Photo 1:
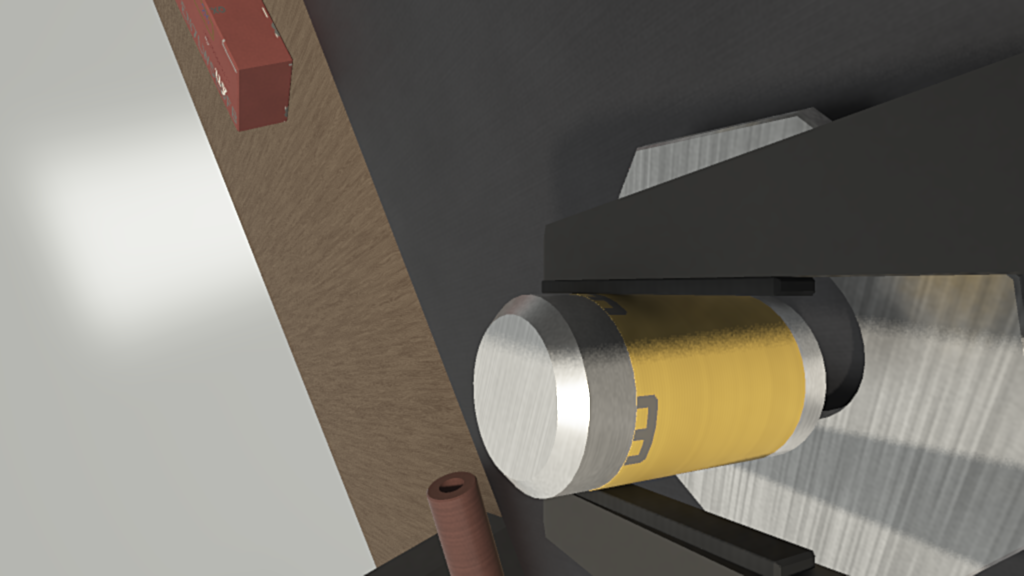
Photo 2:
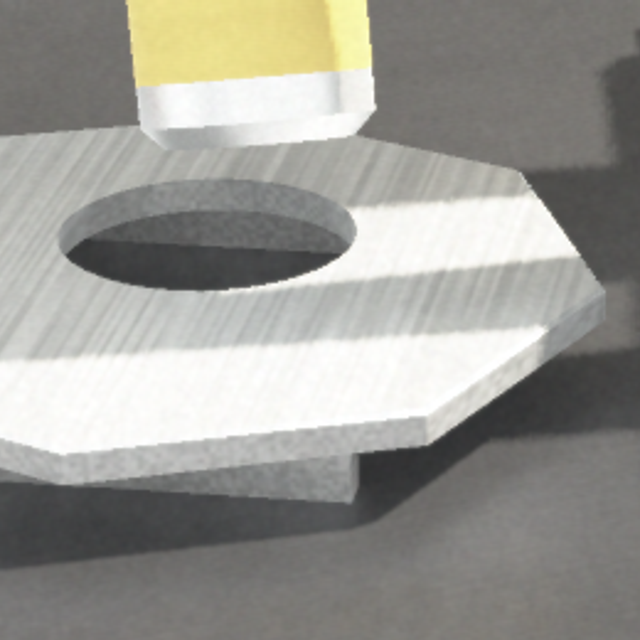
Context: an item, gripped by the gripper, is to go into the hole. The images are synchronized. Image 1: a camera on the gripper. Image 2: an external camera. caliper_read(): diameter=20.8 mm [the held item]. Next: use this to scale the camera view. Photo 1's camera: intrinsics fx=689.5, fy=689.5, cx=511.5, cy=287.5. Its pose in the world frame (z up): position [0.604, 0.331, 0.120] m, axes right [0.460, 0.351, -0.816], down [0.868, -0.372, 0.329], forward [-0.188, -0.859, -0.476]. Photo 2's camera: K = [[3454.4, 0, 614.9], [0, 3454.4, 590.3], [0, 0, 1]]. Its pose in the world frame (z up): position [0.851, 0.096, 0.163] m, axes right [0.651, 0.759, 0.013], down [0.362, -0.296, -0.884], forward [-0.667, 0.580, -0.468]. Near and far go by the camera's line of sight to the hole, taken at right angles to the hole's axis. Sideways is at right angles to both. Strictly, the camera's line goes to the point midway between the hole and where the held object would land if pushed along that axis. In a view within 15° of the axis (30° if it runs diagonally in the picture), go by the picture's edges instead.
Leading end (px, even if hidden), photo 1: (763, 373)
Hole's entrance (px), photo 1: (773, 332)
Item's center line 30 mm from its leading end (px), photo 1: (576, 390)
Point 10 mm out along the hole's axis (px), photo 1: (726, 359)
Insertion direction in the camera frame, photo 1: [0.82, -0.33, 0.48]
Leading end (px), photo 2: (260, 142)
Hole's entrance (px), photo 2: (208, 232)
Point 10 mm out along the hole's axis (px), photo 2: (203, 127)
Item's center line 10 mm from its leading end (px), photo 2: (249, 28)
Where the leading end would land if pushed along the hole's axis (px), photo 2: (263, 235)
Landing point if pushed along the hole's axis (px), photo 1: (805, 347)
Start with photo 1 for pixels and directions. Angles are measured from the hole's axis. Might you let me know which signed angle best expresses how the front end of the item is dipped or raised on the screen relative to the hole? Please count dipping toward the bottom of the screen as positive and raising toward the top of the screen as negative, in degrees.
+17°
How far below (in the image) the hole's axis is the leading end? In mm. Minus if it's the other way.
3.9
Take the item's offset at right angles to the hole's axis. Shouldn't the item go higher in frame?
Yes
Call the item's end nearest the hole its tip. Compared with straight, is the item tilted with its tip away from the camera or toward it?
It's tilted with its tip away from the camera.
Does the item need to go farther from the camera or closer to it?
Farther from the camera, by 3.2 mm.
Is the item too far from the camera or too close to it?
Too close to the camera, by 3.2 mm.
